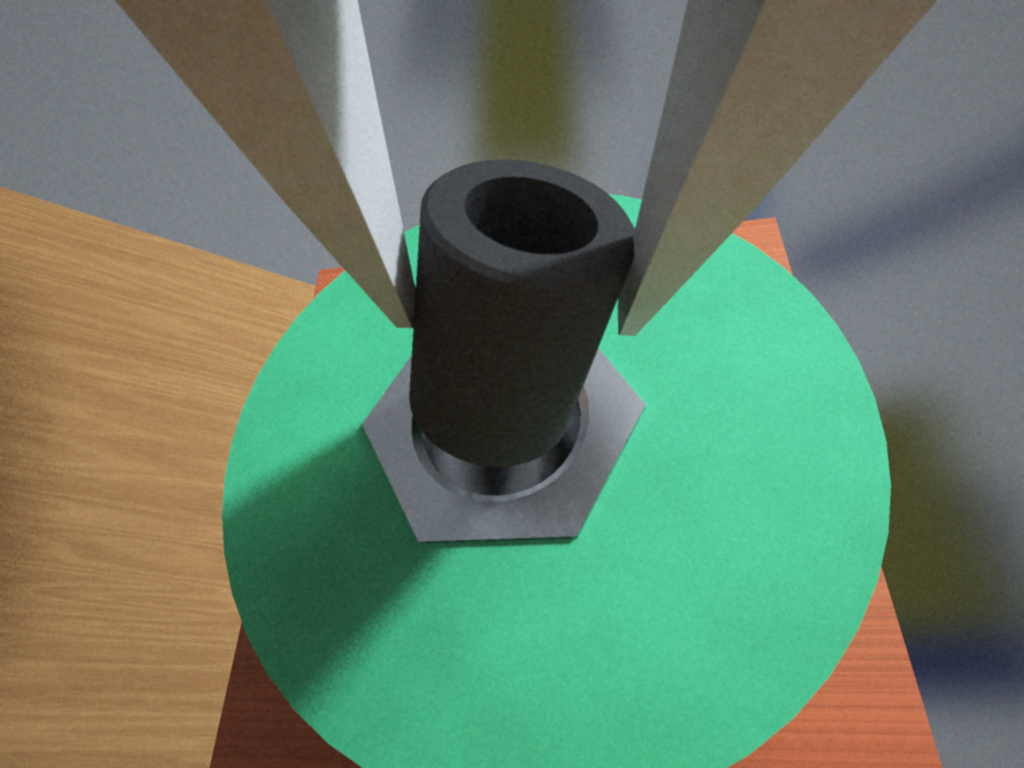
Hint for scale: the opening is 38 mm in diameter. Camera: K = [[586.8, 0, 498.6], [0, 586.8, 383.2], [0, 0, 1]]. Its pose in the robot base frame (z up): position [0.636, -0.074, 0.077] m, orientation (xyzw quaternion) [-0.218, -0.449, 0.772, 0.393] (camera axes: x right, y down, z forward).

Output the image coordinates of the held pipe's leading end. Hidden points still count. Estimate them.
(490, 398)

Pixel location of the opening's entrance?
(498, 414)

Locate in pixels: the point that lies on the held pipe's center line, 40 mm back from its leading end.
(523, 249)

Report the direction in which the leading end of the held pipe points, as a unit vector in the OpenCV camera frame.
[-0.15, 0.66, 0.74]

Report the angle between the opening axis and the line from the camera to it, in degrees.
29°

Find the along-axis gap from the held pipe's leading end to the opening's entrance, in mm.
8.1 mm

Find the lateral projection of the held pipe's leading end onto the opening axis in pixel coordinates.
(491, 398)

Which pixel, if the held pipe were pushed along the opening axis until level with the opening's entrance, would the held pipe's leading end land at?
(497, 414)

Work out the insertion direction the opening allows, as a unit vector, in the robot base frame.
[-0.90, -0.44, 0.00]

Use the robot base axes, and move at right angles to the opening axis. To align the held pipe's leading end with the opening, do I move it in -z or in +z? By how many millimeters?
+z, 0.1 mm

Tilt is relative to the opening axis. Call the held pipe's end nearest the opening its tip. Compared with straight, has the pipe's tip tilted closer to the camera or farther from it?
Closer to the camera.

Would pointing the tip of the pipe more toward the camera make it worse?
Yes

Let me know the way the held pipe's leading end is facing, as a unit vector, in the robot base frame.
[-0.69, -0.70, -0.20]

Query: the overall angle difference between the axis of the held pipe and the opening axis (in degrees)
22°
